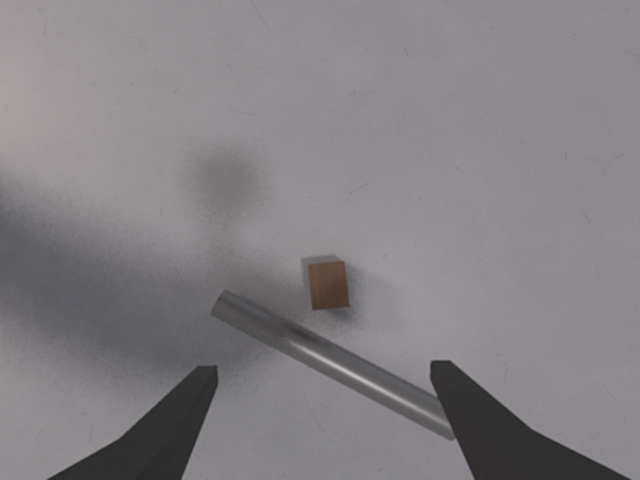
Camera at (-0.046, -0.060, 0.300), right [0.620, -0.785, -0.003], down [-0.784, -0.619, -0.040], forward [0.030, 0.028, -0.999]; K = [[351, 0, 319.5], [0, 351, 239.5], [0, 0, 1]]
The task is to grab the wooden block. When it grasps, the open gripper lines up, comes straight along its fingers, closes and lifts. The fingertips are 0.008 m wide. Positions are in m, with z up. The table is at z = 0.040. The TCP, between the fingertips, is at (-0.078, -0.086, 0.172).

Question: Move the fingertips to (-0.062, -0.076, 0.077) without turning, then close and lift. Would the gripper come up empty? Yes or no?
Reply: Yes
